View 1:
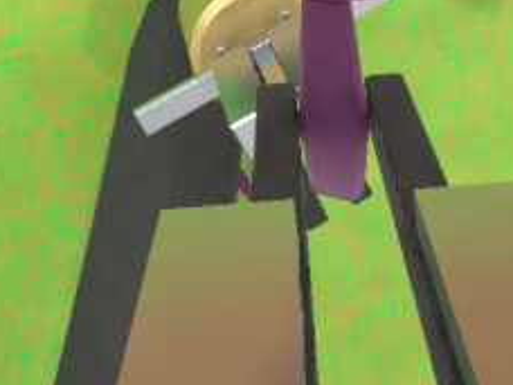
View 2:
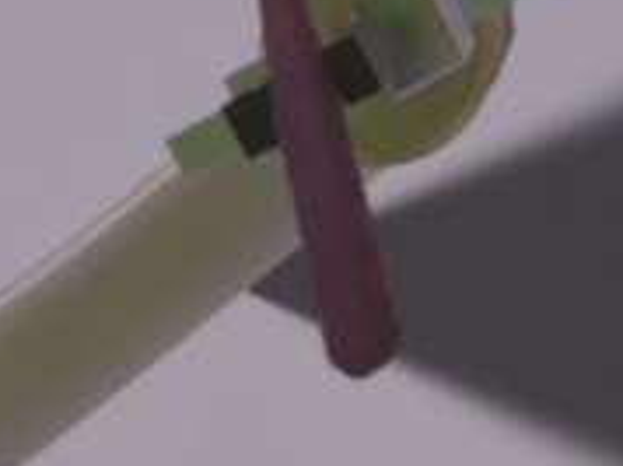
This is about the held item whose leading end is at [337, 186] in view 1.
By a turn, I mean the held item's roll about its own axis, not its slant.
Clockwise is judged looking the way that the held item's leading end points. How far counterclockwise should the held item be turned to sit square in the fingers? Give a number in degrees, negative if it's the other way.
16
